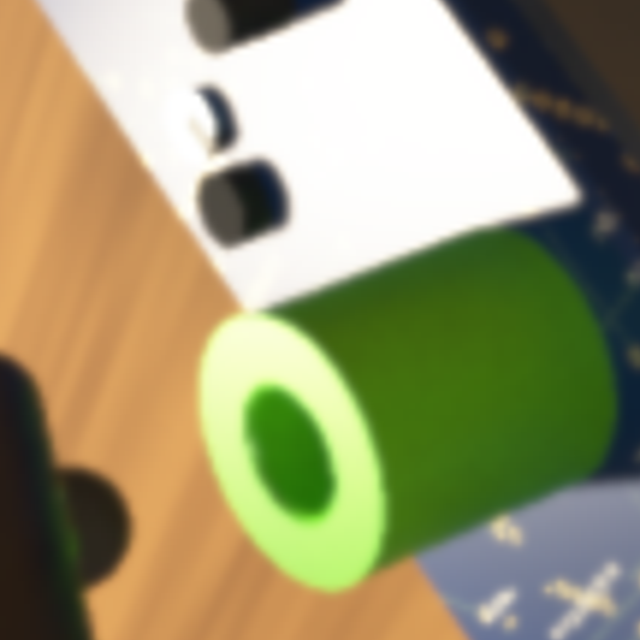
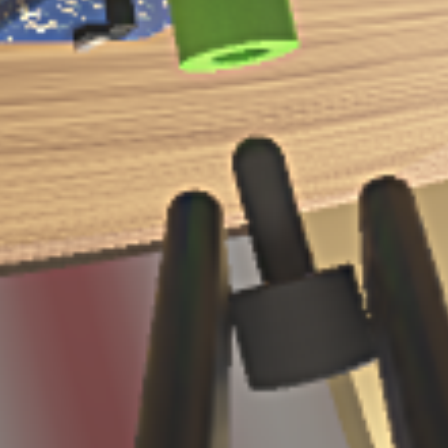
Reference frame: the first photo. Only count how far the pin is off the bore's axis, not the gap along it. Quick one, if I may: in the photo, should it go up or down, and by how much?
Down, 0.9 mm
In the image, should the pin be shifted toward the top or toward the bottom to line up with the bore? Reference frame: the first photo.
Toward the bottom
